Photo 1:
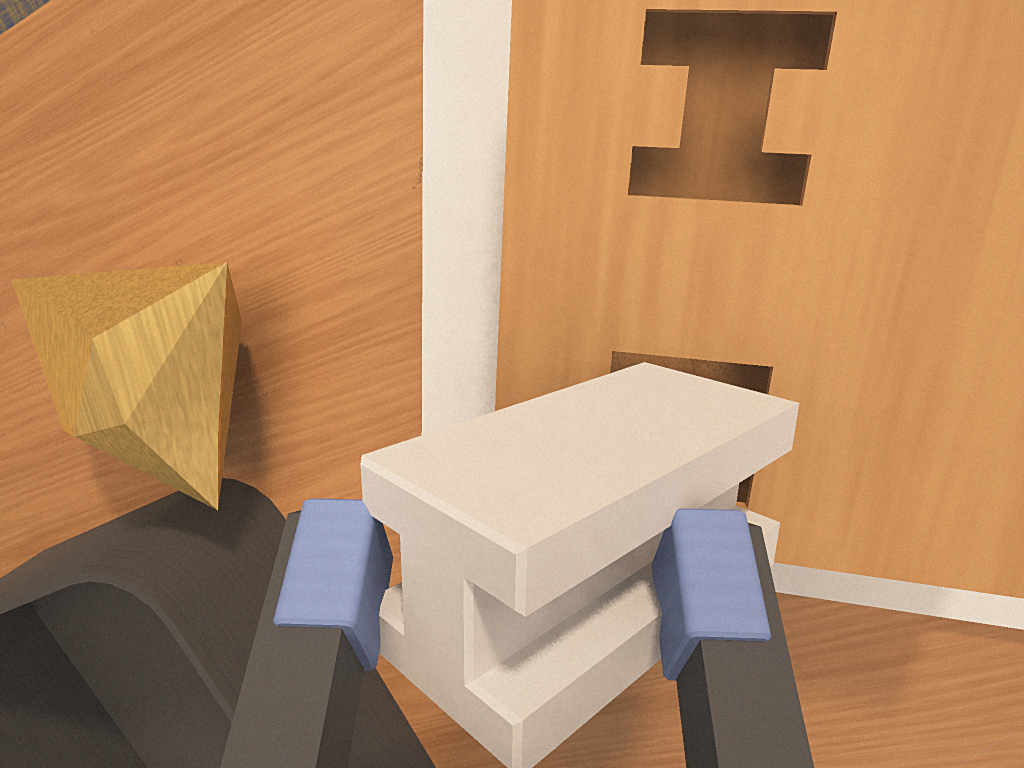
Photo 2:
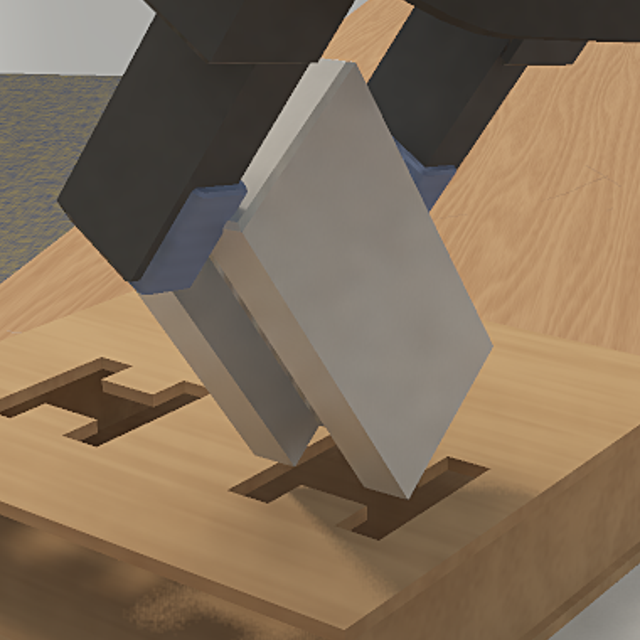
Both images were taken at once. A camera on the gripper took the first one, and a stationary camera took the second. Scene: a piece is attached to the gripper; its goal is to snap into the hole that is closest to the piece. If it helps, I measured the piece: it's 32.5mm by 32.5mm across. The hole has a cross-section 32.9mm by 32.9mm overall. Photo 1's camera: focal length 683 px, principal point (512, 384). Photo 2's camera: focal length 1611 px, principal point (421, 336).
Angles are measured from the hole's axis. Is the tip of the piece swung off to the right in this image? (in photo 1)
Yes.

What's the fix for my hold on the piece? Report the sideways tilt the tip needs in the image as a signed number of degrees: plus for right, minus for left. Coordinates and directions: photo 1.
-33.5°

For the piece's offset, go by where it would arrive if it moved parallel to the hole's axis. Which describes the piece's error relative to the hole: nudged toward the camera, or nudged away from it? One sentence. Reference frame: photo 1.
It's nudged away from the camera.

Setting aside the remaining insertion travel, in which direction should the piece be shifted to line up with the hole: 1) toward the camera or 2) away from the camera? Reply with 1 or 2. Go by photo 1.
1

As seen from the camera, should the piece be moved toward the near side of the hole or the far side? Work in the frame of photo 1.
near

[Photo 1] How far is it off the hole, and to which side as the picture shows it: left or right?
4.7 mm to the right

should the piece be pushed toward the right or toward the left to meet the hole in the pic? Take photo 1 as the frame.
toward the left

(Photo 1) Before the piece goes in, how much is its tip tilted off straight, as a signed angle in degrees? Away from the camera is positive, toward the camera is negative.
+8.4°

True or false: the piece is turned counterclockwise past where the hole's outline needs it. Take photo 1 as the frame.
True

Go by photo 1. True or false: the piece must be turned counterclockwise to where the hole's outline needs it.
False
